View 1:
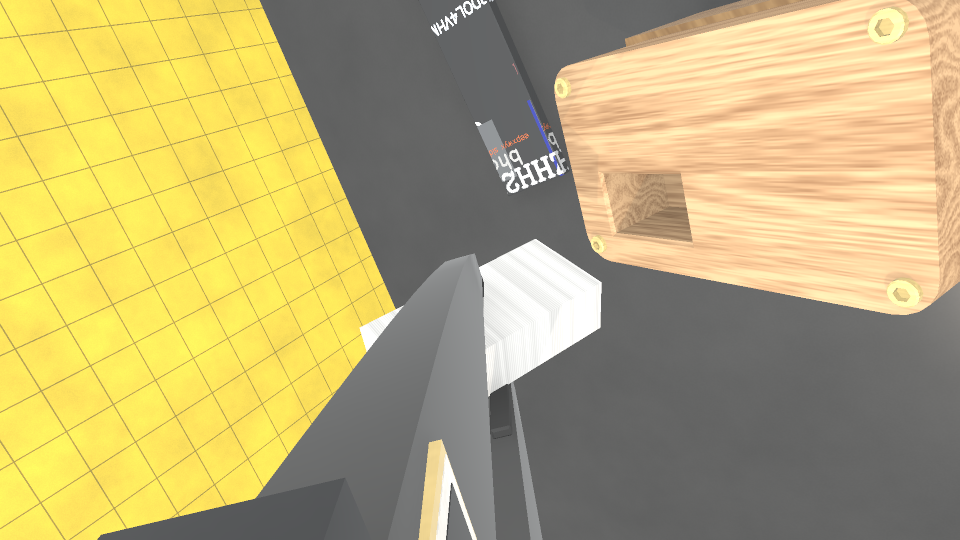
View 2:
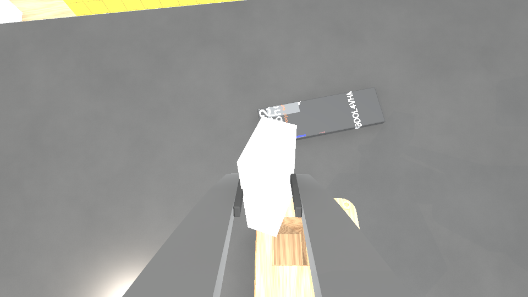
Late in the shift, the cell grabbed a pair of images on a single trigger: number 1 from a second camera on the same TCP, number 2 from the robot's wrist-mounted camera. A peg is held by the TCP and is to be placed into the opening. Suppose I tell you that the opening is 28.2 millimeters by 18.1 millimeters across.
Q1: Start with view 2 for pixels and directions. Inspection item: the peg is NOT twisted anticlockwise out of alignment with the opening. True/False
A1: True

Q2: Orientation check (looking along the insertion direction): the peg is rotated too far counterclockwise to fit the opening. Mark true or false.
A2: False

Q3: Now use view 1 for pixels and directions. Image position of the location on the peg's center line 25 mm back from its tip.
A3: (489, 325)

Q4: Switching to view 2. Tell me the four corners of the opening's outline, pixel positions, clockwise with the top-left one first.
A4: (273, 216), (304, 216), (307, 264), (273, 264)

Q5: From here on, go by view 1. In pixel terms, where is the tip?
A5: (567, 282)

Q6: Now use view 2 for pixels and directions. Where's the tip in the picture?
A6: (271, 210)

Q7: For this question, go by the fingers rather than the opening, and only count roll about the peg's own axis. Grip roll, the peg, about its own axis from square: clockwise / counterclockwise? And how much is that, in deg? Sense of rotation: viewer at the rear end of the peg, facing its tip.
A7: clockwise, 21°

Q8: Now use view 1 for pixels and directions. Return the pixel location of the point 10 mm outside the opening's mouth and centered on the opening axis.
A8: (615, 220)

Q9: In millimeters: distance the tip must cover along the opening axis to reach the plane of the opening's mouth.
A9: 27.6 mm

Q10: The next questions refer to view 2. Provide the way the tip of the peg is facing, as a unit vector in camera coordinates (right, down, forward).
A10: [0.04, 0.63, 0.77]

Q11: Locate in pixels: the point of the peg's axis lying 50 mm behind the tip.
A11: (268, 146)

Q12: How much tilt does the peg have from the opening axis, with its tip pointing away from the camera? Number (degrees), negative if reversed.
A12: 0

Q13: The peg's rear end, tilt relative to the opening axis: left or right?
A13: left

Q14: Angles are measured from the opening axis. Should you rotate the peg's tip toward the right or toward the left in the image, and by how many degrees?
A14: Toward the left, 2°

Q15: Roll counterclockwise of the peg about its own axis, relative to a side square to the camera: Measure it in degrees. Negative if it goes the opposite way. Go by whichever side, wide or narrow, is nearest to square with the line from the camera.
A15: -23

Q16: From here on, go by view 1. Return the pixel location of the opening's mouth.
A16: (642, 207)

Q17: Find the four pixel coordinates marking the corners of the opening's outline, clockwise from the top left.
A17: (600, 174), (677, 175), (690, 244), (613, 233)

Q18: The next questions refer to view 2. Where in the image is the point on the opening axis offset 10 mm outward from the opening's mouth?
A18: (290, 231)

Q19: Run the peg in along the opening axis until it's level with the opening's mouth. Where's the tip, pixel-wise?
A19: (270, 234)

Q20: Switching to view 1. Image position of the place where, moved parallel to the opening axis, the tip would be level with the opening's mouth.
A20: (642, 242)

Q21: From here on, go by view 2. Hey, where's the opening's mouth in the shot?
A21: (289, 239)

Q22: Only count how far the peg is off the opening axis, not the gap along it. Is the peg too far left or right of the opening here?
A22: left

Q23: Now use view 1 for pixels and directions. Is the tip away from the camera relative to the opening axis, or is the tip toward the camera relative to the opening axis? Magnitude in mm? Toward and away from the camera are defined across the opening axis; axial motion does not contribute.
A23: away, 6.7 mm

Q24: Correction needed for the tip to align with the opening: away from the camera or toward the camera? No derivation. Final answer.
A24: toward
